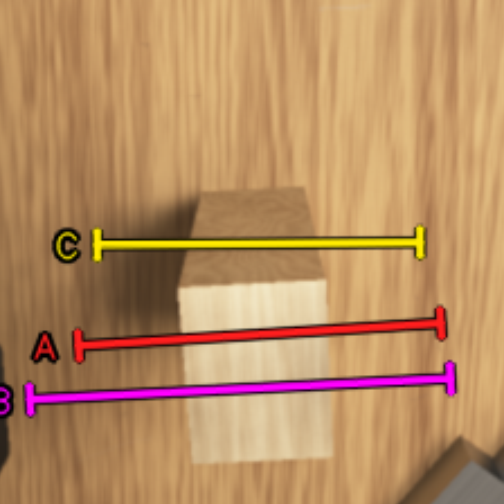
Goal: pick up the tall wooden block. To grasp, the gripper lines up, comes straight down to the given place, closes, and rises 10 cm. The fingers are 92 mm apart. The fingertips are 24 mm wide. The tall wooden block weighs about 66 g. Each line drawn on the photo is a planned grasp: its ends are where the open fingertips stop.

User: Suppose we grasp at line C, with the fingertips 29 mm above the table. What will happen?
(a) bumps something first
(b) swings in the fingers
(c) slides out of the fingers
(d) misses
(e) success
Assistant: e
